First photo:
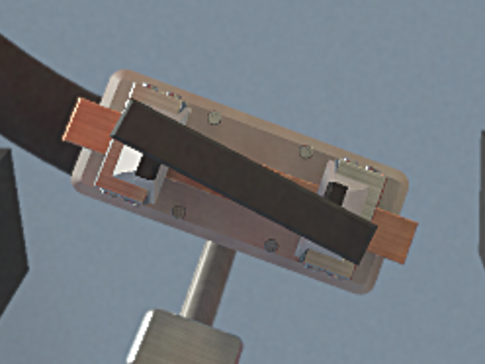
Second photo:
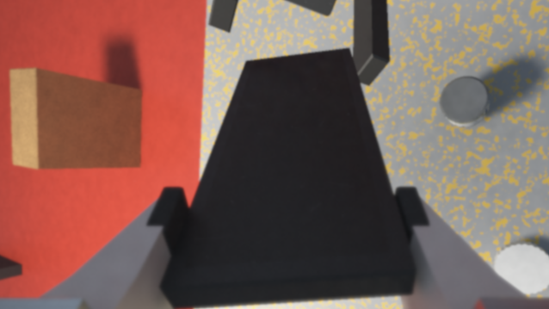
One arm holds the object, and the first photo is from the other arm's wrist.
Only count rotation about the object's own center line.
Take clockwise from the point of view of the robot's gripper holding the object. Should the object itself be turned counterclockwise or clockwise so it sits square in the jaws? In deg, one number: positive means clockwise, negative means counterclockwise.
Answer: 7
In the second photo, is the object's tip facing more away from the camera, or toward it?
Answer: Away
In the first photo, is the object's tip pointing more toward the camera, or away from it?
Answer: Toward
